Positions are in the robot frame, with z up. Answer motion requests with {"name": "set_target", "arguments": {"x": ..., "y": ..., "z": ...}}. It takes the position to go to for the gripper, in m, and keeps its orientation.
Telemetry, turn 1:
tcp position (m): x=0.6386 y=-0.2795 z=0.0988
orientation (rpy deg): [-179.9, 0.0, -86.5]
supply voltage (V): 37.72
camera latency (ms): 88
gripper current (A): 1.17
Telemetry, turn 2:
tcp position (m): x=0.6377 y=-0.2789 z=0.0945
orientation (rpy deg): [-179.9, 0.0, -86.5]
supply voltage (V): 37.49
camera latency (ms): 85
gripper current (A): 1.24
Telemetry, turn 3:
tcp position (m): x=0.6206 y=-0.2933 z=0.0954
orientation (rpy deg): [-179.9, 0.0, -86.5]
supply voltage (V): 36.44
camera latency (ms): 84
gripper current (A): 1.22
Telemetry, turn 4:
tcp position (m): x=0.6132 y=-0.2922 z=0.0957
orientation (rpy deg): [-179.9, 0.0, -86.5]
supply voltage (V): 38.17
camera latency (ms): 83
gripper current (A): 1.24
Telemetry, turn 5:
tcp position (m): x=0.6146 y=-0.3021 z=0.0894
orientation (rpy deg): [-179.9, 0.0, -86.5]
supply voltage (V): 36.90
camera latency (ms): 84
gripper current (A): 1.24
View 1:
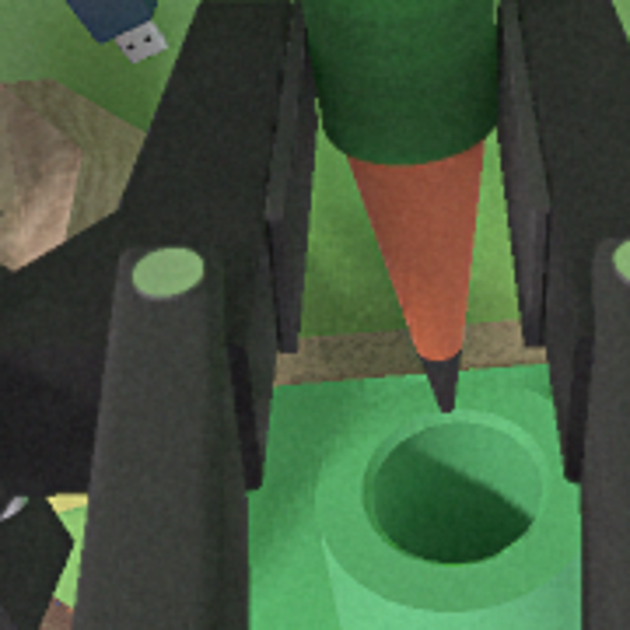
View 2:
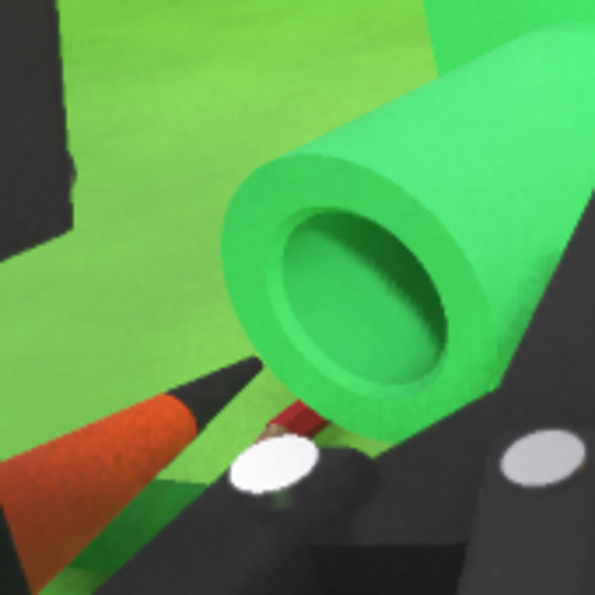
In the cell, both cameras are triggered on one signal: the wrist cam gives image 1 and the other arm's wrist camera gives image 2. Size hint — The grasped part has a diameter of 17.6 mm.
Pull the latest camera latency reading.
84 ms

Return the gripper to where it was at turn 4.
{"name": "set_target", "arguments": {"x": 0.6132, "y": -0.2922, "z": 0.0957}}
